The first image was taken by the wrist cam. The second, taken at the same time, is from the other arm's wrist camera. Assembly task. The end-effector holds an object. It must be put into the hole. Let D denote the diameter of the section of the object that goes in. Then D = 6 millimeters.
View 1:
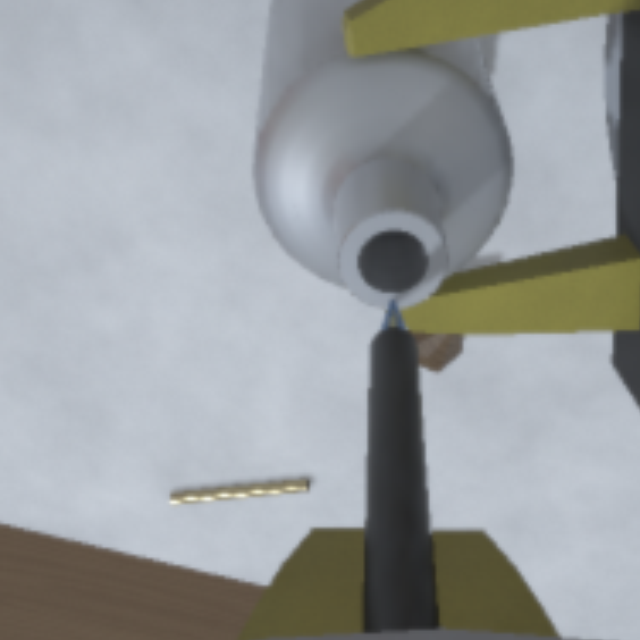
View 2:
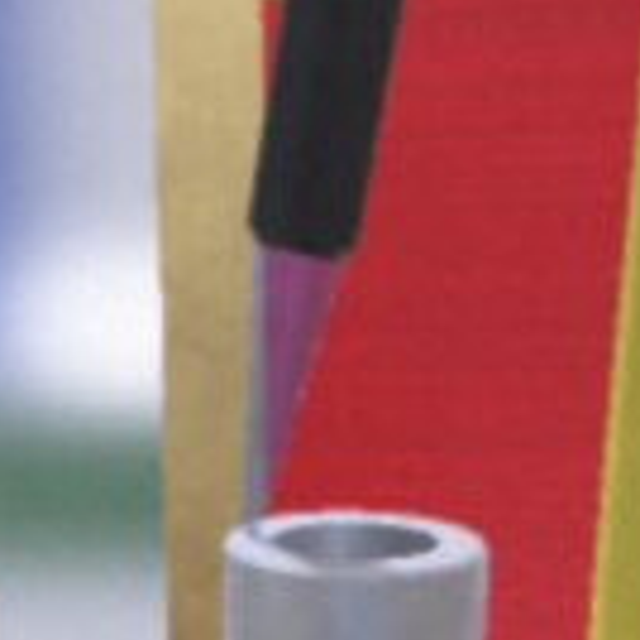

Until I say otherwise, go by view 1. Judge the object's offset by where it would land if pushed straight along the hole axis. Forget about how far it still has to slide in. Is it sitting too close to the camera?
No
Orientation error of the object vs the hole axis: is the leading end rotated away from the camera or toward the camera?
away
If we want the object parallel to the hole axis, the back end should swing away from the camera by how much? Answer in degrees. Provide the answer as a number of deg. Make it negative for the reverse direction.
10
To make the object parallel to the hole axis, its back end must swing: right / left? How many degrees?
2° right
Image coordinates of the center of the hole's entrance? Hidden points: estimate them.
(393, 262)
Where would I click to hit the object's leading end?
(392, 302)
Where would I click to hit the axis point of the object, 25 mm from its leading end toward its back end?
(394, 364)
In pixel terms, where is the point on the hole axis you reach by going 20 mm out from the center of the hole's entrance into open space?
(400, 328)
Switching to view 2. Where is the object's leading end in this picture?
(249, 531)
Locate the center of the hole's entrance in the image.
(356, 539)
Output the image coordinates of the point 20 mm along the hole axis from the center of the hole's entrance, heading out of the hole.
(363, 232)
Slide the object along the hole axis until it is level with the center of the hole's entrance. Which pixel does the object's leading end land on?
(250, 534)
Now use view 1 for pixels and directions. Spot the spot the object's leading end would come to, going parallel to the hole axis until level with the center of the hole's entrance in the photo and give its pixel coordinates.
(392, 302)
